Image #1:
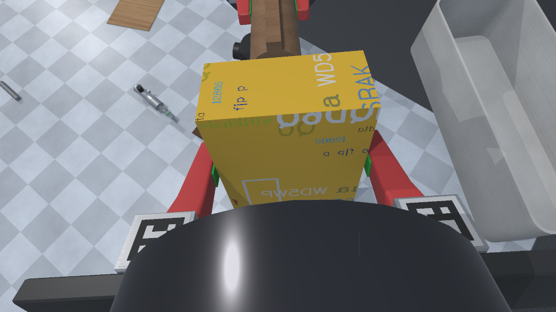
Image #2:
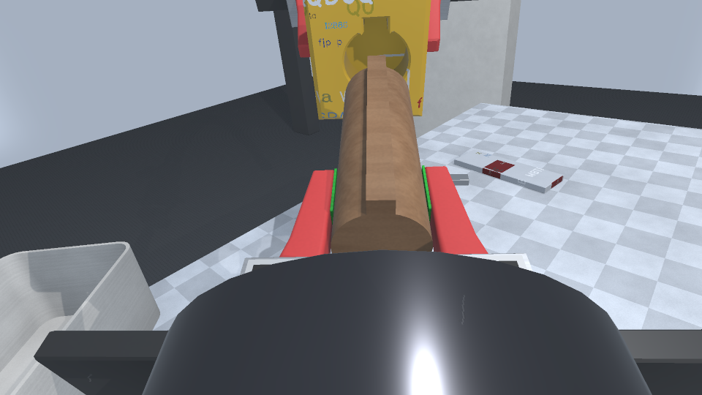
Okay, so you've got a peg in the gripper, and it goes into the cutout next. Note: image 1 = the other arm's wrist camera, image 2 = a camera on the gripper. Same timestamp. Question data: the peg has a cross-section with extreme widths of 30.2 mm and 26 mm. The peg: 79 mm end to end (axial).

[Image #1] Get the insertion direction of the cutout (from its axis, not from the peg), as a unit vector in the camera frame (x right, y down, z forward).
[0.04, 0.82, -0.58]

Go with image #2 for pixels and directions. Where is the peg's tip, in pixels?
(377, 97)

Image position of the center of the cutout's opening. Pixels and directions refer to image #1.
(278, 115)

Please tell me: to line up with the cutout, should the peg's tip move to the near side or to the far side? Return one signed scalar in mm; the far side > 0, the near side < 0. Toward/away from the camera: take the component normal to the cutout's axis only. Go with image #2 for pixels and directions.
-1.5

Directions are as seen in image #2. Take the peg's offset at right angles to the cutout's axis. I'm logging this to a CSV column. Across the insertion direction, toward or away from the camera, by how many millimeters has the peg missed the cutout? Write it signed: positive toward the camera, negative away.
-1.5

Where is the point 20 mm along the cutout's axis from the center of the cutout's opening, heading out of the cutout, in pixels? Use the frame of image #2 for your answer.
(376, 82)

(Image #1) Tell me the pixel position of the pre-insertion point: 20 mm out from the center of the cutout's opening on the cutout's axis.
(276, 83)

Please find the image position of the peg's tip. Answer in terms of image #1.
(276, 73)

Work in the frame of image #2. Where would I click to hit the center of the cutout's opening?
(376, 62)

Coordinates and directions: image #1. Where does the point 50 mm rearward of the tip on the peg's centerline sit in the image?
(273, 16)

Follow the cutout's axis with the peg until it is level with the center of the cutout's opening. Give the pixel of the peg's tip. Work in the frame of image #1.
(278, 118)

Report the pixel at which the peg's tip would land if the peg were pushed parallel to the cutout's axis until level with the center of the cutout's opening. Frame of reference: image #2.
(376, 65)

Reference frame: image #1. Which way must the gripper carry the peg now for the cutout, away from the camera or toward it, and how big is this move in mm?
Toward the camera, 1.5 mm.

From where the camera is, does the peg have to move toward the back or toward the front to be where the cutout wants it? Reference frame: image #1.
front
